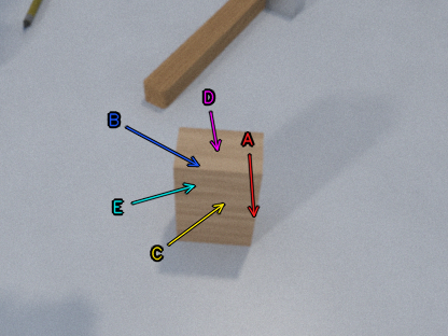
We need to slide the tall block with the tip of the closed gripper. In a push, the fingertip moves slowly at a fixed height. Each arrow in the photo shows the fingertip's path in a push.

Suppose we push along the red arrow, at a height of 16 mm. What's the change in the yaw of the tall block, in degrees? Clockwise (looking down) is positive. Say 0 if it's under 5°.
38
